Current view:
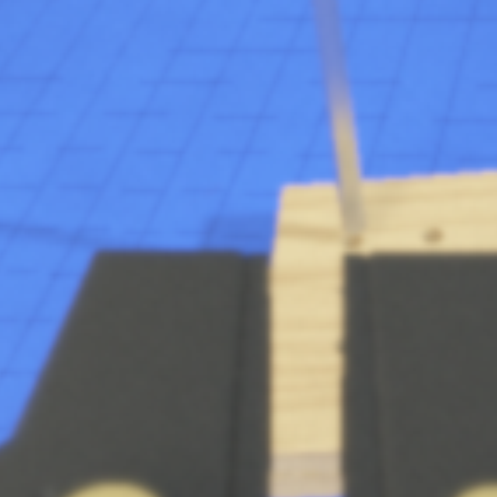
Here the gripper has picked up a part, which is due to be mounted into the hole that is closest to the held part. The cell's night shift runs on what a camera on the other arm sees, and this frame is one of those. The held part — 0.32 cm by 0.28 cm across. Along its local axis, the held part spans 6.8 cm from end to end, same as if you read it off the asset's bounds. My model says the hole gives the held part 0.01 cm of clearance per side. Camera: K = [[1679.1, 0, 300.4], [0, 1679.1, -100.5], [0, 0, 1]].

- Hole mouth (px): (352, 240)
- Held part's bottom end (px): (354, 229)
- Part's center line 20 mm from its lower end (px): (337, 96)
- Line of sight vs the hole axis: 53°
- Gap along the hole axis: 0.18 cm
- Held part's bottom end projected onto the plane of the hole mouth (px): (356, 240)
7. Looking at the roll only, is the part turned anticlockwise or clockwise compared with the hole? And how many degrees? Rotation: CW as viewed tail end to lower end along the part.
Hard to tell from this view: probably between 36° clockwise and 16° anticlockwise. A closer look or another angle would help.
